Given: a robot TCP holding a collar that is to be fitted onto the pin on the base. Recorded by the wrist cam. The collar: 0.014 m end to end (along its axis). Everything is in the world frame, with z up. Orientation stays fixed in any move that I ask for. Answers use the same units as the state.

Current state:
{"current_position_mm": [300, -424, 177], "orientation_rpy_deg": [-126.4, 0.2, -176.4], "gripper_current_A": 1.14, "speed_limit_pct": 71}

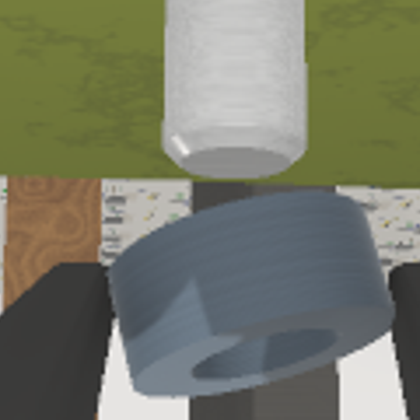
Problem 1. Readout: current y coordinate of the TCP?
-424
